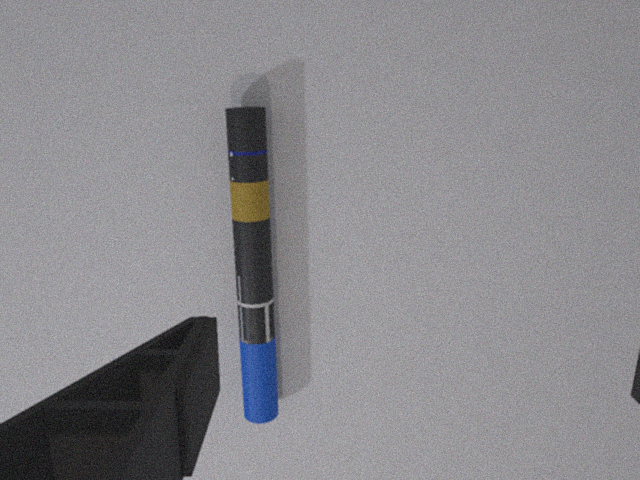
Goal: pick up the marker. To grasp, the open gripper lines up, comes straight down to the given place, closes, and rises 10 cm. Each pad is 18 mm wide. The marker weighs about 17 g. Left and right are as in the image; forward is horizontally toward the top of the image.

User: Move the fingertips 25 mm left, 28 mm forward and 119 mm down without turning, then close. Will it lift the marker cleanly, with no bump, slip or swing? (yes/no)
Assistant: yes

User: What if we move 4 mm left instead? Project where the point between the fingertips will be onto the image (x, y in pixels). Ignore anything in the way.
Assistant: (410, 356)

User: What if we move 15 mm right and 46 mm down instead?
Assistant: (449, 280)

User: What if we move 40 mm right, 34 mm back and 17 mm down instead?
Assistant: (560, 439)

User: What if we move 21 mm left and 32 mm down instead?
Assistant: (330, 298)

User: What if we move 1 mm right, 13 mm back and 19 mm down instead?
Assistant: (414, 364)

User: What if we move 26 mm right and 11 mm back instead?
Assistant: (540, 399)

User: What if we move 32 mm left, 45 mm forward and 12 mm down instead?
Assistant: (281, 141)

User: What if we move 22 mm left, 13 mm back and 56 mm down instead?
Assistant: (326, 305)
